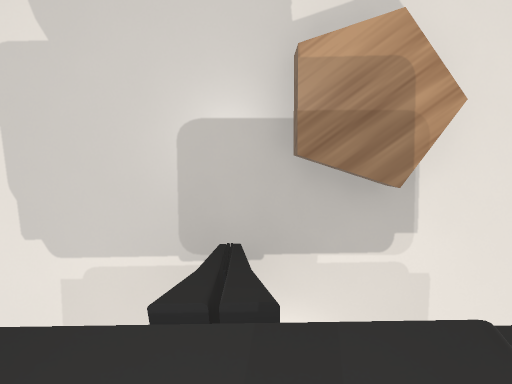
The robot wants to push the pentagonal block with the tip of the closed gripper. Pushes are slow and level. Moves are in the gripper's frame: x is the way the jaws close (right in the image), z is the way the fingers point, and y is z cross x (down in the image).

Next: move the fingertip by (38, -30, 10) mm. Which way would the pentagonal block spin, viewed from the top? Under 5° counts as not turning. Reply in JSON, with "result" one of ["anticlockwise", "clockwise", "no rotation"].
{"result": "anticlockwise"}

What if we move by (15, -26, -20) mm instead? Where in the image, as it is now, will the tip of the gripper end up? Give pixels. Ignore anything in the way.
(283, 211)
